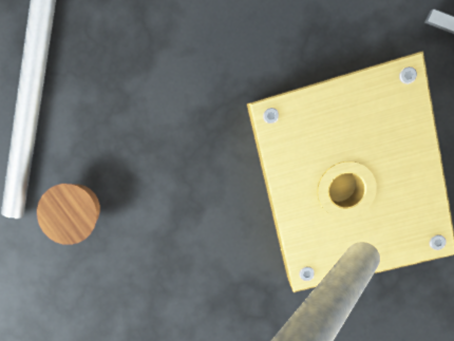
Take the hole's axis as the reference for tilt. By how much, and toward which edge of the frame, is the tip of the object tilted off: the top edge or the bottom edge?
3° toward the top edge

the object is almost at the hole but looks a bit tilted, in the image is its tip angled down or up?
its tip is angled up.

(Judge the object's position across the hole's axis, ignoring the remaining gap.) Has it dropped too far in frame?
Yes

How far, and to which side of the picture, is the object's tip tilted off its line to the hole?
20° to the right

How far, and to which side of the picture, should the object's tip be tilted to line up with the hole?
20° to the left

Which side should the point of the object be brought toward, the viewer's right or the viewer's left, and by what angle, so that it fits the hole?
The viewer's left, 20°

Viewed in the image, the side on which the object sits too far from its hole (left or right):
Left

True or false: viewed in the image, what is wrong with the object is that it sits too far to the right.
False
